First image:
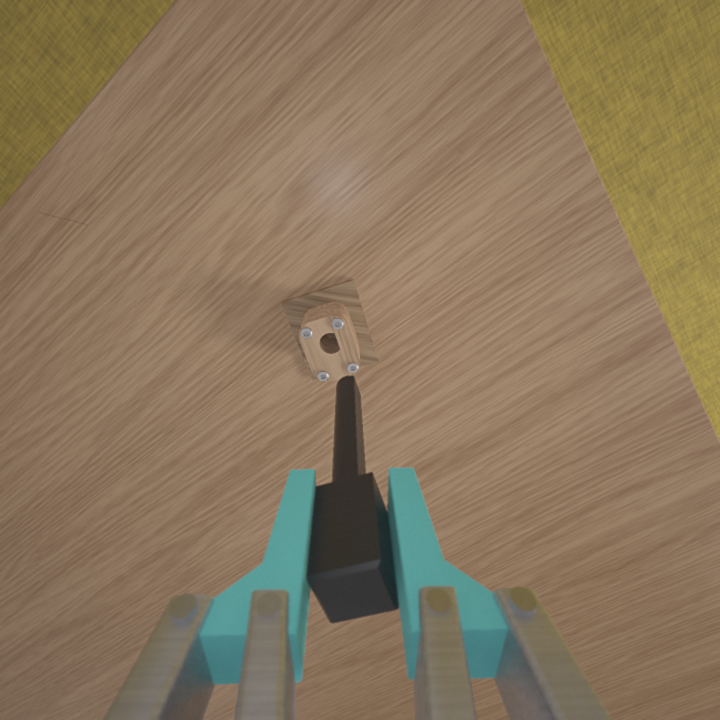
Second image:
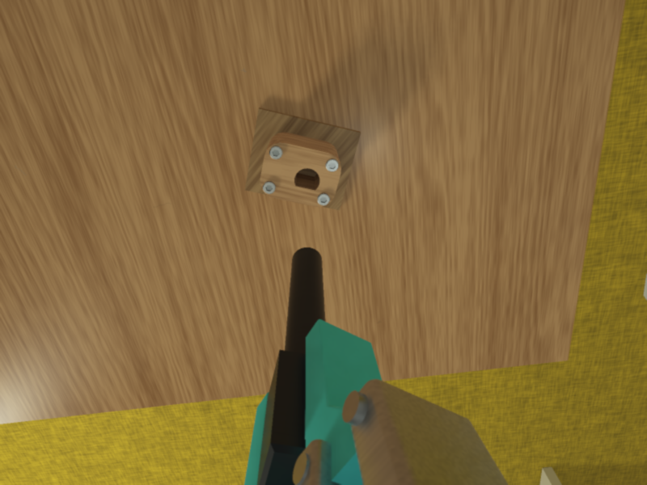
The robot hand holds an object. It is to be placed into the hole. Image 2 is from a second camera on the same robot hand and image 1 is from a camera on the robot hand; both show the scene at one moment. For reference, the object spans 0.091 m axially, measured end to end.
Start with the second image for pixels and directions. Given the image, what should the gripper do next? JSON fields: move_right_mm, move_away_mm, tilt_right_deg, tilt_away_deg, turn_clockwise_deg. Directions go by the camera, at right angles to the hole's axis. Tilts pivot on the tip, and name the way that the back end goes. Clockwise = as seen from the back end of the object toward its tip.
{"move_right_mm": -0.2, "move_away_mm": -12.5, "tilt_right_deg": 0, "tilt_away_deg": 0, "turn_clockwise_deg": 0}
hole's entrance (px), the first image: [330, 343]
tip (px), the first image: [349, 387]
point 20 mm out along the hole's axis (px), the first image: [329, 357]
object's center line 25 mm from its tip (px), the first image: [350, 420]
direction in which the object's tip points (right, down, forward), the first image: [-0.02, -0.43, 0.90]
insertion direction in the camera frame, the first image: [-0.02, -0.43, 0.90]
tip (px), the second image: [307, 260]
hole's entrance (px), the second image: [307, 180]
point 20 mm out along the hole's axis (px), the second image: [306, 193]
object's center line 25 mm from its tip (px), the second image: [306, 295]
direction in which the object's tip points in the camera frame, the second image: [-0.01, -0.43, 0.90]
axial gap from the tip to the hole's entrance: 64.9 mm
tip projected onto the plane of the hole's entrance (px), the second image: [307, 203]
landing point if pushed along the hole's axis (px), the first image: [349, 333]
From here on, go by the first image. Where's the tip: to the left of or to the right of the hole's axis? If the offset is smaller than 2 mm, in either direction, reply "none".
right
